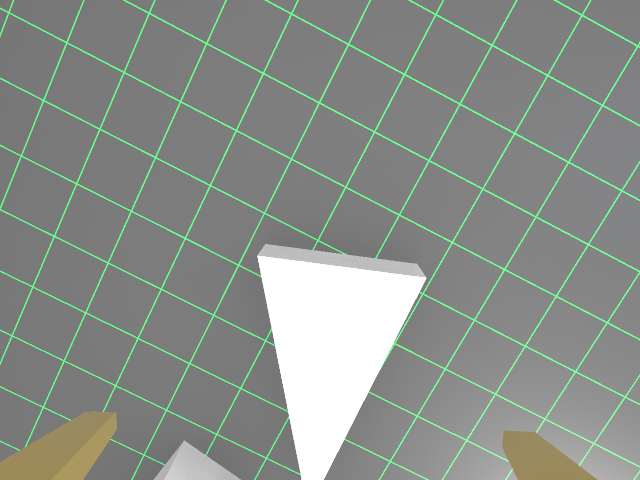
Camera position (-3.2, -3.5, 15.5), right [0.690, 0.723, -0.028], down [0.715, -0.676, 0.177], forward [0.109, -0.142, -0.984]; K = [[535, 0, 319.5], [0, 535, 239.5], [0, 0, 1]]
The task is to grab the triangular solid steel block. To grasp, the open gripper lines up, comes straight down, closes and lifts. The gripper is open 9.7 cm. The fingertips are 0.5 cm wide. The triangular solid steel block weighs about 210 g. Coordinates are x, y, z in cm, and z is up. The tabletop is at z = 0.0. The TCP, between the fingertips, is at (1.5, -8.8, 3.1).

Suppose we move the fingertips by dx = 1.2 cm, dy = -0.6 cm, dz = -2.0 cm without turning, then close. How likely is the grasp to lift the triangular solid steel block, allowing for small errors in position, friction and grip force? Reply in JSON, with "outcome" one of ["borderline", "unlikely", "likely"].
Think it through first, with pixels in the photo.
Open fingertips: (160, 428) and (493, 443)
Their height above the table: 1.1 cm
Way in: clear.
The fingers overlap it by 0.5 cm from their tips.
Width at the pads: 1.4 cm
Once gripped, the pads press on it about 15° from head-on.
Weight: about 210 g
Center of mass: (330, 341), 2.8 cm horizontally from the middle of where it's gripped
The pads can hold that.
Answer: {"outcome": "likely"}
